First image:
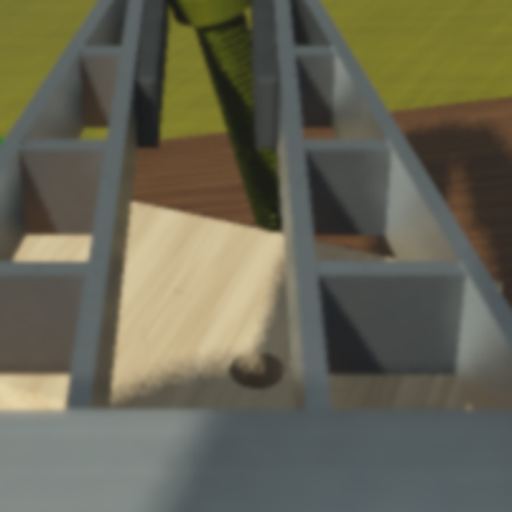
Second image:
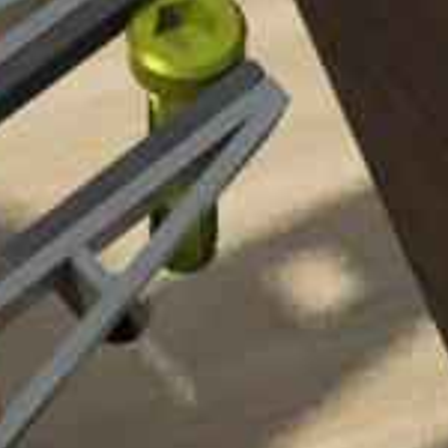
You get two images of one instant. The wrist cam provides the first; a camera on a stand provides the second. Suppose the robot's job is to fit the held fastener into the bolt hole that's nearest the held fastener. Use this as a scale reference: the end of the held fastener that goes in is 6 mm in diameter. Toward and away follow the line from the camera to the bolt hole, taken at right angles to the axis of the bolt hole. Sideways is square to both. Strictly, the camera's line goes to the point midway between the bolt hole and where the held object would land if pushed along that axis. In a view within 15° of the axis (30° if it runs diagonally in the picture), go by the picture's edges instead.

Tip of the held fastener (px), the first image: (280, 218)
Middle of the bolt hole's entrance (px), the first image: (256, 369)
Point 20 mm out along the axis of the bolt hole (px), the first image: (258, 235)
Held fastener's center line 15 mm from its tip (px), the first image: (247, 111)
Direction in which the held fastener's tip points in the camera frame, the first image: [0.26, 0.87, 0.42]
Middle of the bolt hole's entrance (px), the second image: (115, 308)
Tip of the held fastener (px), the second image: (182, 246)
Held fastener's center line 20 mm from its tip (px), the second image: (185, 116)
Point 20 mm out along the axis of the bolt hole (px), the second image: (157, 234)
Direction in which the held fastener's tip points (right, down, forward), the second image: [0.10, 0.64, 0.76]
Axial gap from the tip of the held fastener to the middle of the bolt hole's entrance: 22.4 mm
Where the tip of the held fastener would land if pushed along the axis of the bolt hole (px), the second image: (133, 329)
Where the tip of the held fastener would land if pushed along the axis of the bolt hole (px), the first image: (276, 369)

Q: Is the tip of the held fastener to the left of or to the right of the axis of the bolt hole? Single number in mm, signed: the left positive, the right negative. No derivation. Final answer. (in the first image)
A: -2.5

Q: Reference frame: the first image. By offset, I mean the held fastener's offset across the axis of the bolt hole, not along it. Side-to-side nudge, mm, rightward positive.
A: -2.5 mm

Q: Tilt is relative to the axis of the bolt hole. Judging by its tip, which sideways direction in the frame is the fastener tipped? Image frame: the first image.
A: Right

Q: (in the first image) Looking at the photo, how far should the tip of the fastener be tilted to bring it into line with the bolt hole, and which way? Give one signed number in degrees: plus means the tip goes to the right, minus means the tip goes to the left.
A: -15°

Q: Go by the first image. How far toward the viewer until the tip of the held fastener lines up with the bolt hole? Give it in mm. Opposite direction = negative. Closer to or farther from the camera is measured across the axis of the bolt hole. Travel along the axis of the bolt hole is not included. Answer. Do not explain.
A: 0.2

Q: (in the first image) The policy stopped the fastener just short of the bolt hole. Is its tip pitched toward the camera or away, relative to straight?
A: Its tip is pitched away from the camera.
